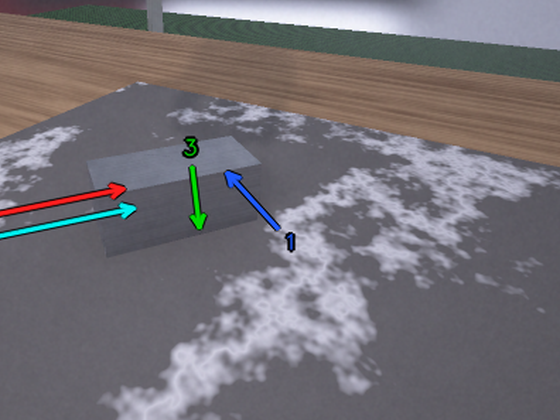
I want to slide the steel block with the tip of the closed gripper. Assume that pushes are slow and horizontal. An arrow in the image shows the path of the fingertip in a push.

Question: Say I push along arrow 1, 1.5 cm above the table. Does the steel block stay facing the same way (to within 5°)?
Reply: No.
